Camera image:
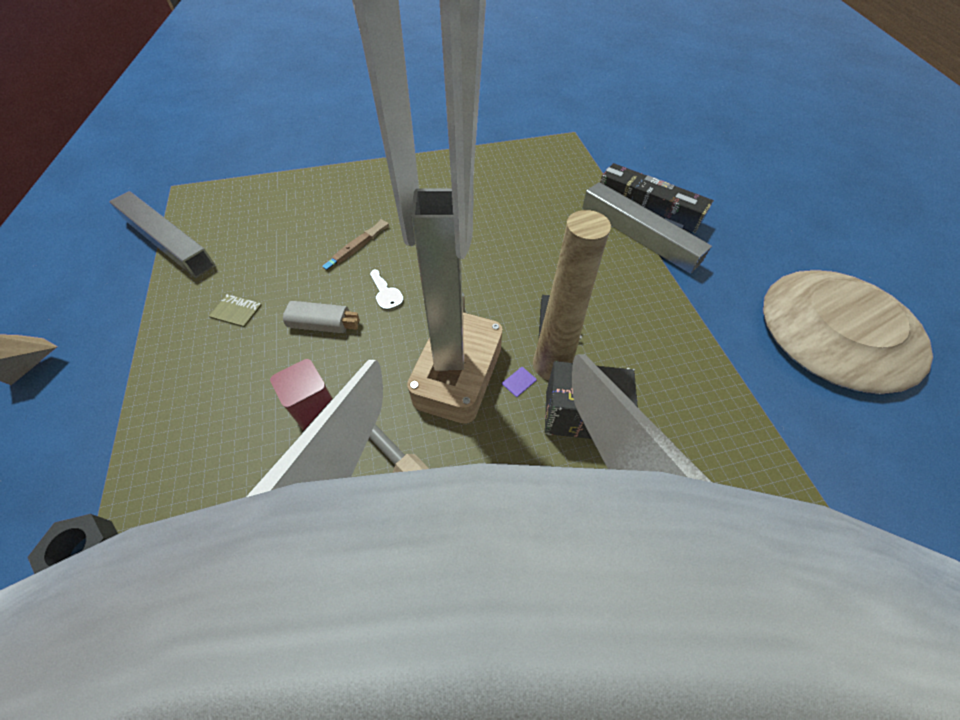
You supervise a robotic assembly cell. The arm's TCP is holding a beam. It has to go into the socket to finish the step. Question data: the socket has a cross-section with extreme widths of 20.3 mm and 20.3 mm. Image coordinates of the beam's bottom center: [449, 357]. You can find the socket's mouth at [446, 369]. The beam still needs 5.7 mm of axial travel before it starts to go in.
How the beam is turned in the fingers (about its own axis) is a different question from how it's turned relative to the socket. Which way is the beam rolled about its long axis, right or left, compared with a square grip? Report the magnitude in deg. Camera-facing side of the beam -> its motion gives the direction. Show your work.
Across its bottom, its midline runs from [434, 357] to [464, 357]
Square in the fingers, that would run from [435, 353] to [463, 361]
So it's rolled about 19° right
Answer: Right, 19 deg
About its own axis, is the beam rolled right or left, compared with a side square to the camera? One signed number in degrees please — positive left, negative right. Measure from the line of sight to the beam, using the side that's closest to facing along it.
+6
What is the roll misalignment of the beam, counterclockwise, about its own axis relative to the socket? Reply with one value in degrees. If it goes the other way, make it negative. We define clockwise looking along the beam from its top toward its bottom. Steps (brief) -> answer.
Across its bottom, its midline runs from [434, 357] to [464, 357]
Matched to the socket, that would run from [435, 353] to [463, 361]
So it's rolled about 19° counterclockwise
Answer: +19
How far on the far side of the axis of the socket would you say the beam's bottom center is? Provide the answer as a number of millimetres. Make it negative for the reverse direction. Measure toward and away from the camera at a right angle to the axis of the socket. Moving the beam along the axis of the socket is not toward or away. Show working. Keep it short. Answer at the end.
Bottom at [449, 357], socket at [446, 369]
Gap along the axis ≈ 5.7 mm
Pushed straight in, it lands at [449, 362]
Its miss has a component of 7.2 px away from the camera
Scale that way ≈ 1.24 px/mm
Offset = 7.2 / 1.24 = 5.8 mm
Answer: +5.8
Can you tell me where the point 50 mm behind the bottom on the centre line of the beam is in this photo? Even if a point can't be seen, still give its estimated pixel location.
[445, 308]
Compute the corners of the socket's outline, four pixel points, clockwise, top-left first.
[437, 354], [465, 362], [455, 386], [426, 378]
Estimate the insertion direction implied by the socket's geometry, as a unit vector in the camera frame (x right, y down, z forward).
[-0.01, 0.55, 0.84]
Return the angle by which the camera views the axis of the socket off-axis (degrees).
33 deg
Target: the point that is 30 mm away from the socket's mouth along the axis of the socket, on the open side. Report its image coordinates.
[443, 343]
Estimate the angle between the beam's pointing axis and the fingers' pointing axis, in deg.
0 deg
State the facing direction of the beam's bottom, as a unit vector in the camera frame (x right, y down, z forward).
[-0.01, 0.55, 0.84]
